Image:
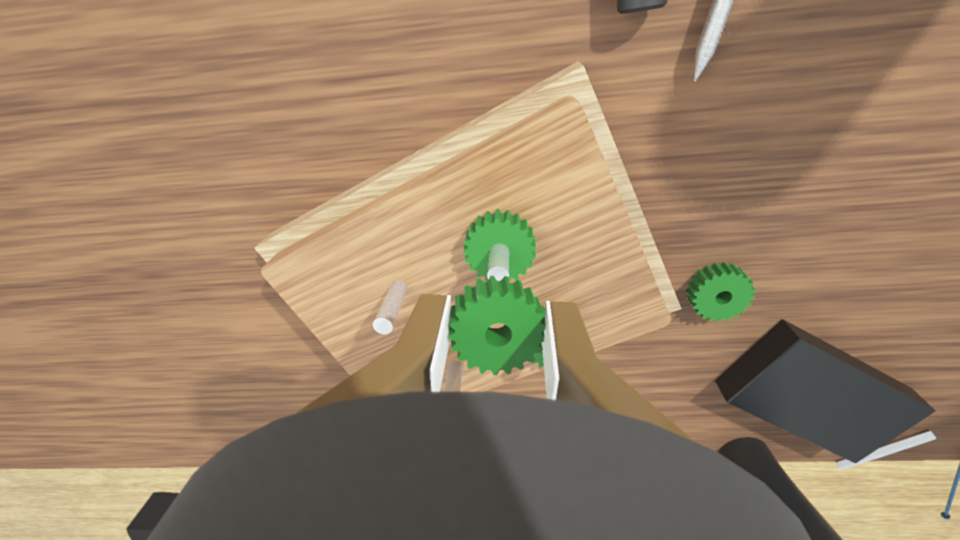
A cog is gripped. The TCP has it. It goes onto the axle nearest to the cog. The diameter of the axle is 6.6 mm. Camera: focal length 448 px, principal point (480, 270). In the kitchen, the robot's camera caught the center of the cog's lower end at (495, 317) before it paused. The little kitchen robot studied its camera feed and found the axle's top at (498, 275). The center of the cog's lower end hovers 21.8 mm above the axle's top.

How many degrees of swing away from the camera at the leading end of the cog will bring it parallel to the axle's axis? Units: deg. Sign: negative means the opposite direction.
-5
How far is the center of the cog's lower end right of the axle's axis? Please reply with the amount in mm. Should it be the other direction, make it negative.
0.0
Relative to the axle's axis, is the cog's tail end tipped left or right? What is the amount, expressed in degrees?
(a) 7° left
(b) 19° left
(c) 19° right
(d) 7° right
d
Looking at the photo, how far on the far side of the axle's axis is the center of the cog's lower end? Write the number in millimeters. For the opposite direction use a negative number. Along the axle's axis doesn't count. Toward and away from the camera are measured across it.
0.0
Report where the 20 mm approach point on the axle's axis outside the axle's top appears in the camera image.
(495, 313)
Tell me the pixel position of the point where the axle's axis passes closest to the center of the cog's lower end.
(495, 317)
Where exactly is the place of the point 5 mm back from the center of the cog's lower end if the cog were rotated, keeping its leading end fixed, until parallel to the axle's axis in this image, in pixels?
(494, 328)
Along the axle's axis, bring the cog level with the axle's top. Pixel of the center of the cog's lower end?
(498, 275)
